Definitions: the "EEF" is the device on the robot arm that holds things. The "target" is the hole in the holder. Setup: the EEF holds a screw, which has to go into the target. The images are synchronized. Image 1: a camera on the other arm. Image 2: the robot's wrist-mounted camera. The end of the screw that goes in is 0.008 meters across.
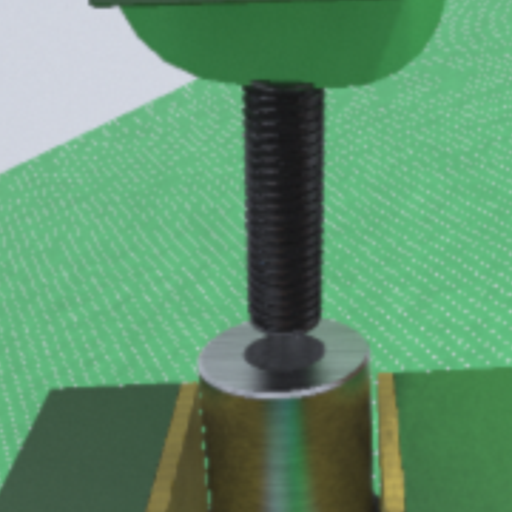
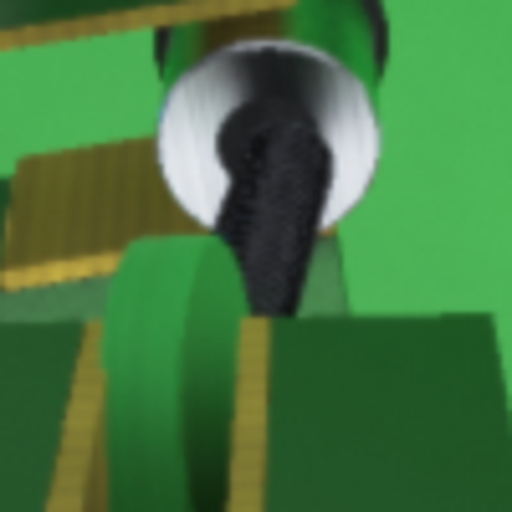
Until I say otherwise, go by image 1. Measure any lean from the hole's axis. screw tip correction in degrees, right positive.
2.4
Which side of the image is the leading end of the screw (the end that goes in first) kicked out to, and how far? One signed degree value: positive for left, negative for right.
2.4°
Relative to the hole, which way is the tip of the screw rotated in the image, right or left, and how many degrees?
Left, 2.4 degrees
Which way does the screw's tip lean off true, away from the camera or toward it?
Away
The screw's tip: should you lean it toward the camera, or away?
toward
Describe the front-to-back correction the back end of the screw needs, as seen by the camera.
Leaning away from the camera
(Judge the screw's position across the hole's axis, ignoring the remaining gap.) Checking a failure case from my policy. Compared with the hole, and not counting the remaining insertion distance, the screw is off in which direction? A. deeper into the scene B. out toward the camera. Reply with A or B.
A
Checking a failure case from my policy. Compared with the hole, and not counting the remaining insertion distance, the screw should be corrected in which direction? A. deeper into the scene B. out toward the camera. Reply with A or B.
B
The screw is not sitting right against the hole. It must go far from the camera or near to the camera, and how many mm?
Near to the camera, by 1.5 mm.
